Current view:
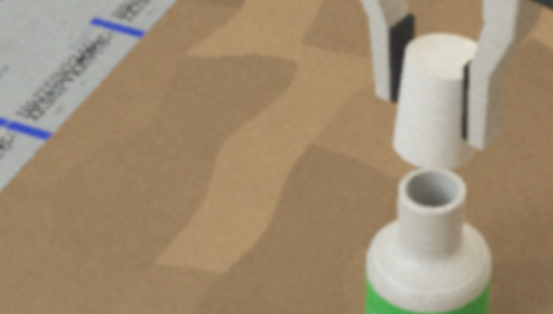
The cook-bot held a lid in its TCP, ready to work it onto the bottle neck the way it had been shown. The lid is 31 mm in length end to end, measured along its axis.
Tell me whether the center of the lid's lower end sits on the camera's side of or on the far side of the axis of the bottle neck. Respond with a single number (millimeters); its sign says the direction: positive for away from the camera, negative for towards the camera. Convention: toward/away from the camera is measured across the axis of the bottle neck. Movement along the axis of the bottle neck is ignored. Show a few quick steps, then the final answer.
Bottom at (434, 146), bottle neck at (432, 189)
Gap along the axis ≈ 12.4 mm
Pushed straight on, it lands at (432, 178)
Its miss has a component of 10.8 px away from the camera
Scale that way ≈ 2.27 px/mm
Offset = 10.8 / 2.27 = 4.8 mm
So: 4.8

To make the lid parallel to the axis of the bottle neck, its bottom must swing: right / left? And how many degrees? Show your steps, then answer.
Bottom at (434, 146)
30 mm back along its center line: (447, 60)
If it were straight, that would be at (437, 65)
The difference has a component of 9.2 px right
At about 3.49 px/mm, that's 9.2 / 3.49 = 2.6 mm
Its top leans asin(2.6 / 30) = 5° that way, so its bottom points left
So: right, 5°

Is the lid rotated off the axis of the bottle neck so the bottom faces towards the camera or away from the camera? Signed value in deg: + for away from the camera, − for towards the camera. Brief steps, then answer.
Bottom at (434, 146)
30 mm back along its center line: (447, 60)
If it were straight, that would be at (437, 65)
The difference has a component of 6.7 px away from the camera
At about 2.15 px/mm, that's 6.7 / 2.15 = 3.1 mm
Its top leans asin(3.1 / 30) = 6° that way, so its bottom points towards the camera
So: -6
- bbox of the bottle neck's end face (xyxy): [399, 166, 465, 211]
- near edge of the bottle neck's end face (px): (431, 211)
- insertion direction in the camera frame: [-0.07, 0.85, 0.52]
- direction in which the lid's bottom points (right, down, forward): [-0.15, 0.89, 0.43]
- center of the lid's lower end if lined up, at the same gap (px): (434, 157)
